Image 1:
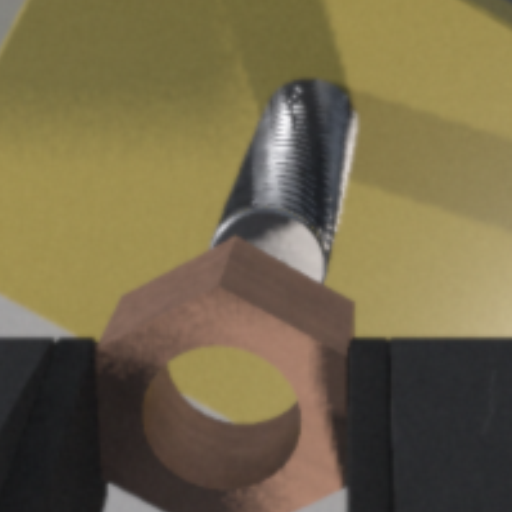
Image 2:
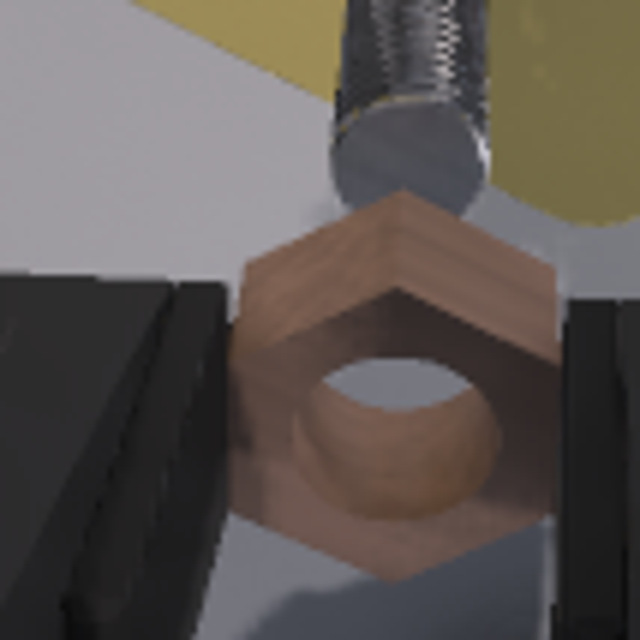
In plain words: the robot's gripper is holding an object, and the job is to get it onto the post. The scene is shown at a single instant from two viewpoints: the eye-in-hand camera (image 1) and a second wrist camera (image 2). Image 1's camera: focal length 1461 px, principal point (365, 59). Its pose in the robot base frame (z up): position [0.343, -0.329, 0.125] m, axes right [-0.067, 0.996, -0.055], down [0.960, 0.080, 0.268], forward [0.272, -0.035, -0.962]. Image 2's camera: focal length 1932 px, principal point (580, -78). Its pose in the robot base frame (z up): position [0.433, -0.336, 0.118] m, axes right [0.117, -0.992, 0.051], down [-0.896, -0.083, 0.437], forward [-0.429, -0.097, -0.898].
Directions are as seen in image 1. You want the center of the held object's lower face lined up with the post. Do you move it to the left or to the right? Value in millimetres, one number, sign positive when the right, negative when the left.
0.0
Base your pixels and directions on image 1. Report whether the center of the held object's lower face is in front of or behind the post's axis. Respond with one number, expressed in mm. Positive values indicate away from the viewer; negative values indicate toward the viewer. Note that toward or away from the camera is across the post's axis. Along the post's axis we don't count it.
+0.1
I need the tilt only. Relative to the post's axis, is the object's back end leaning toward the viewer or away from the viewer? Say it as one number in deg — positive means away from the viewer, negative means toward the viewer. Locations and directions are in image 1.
0
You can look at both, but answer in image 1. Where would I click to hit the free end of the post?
(267, 264)
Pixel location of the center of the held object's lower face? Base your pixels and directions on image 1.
(239, 357)
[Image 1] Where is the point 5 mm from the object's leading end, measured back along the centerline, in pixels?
(226, 401)
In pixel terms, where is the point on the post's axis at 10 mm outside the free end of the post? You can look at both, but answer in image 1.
(246, 335)
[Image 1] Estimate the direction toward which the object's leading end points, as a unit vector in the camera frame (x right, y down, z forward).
[0.05, -0.27, 0.96]
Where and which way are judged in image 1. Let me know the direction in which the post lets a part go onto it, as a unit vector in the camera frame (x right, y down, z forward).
[0.06, -0.27, 0.96]
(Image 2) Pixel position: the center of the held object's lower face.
(400, 332)
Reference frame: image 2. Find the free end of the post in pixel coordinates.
(408, 169)
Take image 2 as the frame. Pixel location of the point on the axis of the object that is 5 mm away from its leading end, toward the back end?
(395, 411)
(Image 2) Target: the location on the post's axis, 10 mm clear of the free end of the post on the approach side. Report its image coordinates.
(402, 296)
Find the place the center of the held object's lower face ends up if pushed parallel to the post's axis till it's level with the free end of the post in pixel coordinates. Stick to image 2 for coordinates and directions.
(408, 168)
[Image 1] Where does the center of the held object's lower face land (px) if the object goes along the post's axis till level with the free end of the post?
(267, 265)
